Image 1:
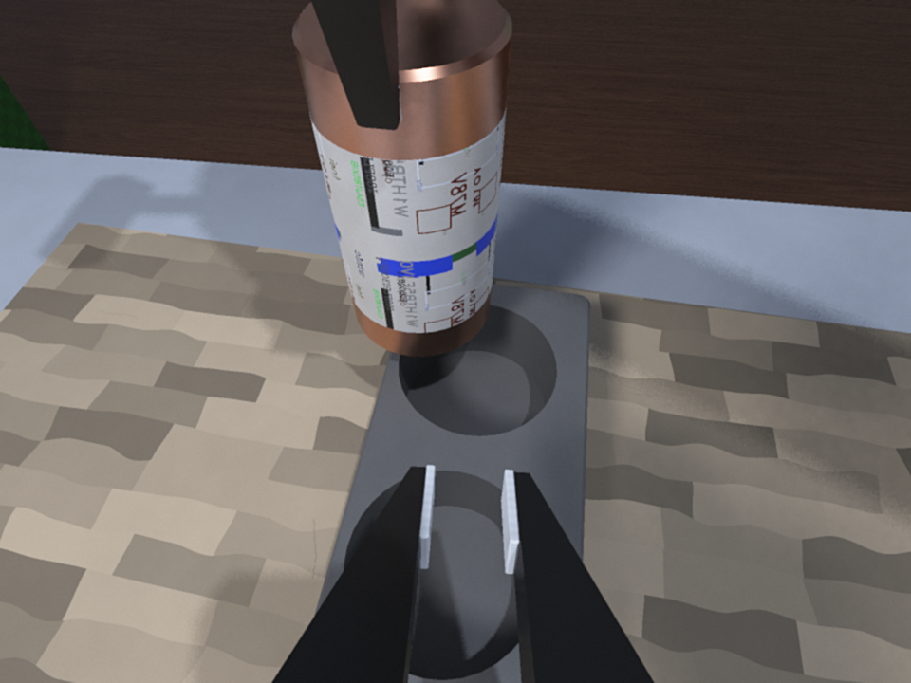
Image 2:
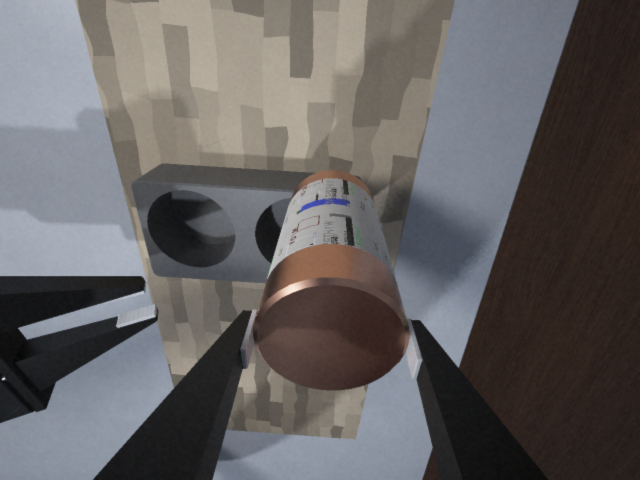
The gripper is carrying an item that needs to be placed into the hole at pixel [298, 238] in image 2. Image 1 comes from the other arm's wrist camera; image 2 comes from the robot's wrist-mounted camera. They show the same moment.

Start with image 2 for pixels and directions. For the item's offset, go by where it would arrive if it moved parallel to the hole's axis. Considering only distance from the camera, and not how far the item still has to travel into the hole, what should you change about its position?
Move it farther from the camera

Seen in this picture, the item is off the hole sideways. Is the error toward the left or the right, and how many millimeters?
Toward the right, 23 mm
